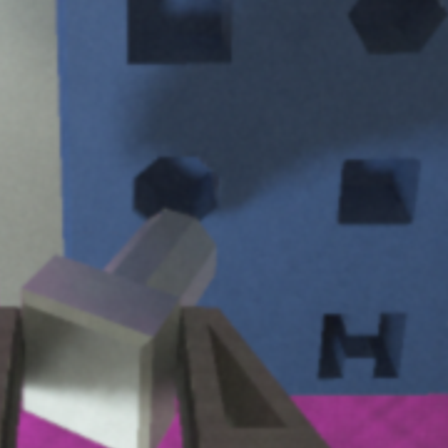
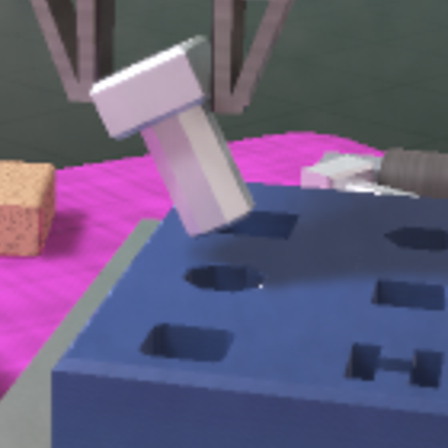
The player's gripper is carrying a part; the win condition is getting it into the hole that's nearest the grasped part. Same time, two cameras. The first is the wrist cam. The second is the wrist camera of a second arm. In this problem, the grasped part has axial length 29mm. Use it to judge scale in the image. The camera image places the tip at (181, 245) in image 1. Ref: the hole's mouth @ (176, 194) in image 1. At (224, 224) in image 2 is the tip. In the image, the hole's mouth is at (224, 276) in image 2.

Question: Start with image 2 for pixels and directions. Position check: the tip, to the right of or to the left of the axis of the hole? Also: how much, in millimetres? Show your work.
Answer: Tip at (224, 224), hole at (224, 276)
Gap along the axis ≈ 9.4 mm
Pushed straight in, it lands at (222, 280)
Its miss has a component of 2.1 px to the left
Scale that way ≈ 6.19 px/mm
Offset = 2.1 / 6.19 = 0.3 mm
=> 0.3 mm left

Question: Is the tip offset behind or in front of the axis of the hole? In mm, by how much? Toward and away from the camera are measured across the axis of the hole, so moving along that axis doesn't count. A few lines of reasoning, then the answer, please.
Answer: Image 2: tip at (224, 224), hole at (224, 276)
Image 1: tip at (181, 245), hole at (176, 194)
Let g be the gap along the axis, d the offset away from image 2's camera, and s the offset to the right in image 2
s ≈ -0.3 mm
In image 2 it looks 8.3 mm out along the axis: 0.94 g + 0.34 d = 8.3
In image 1 it looks 6.8 mm out along the axis: 0.58 g - 0.82 d - 0.03 s = 6.8
Solving: g = 9.4 mm, d = -1.6 mm
=> 1.6 mm in front

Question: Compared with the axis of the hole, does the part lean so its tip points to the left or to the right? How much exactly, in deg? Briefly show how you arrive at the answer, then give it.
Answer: Tip at (224, 224)
20 mm back along its center line: (171, 111)
If it were straight, that would be at (228, 102)
The difference has a component of 57.3 px to the left
At about 6.36 px/mm, that's 57.3 / 6.36 = 9.0 mm
Its back end leans asin(9.0 / 20) = 27° that way, so its tip points to the right
=> 27° right

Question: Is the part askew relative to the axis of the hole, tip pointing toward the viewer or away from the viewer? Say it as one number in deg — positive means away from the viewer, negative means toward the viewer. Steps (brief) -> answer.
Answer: If it were straight, the part would be seen about 72° from end-on
It's seen about 82° from end-on
Its back end leans 82 - 72 = 10° away from the viewer, so its tip points toward the viewer
=> -10
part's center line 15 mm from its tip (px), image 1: (134, 307)
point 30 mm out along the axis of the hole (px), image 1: (197, 347)
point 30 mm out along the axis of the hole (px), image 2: (230, 96)
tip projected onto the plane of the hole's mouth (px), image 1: (175, 204)
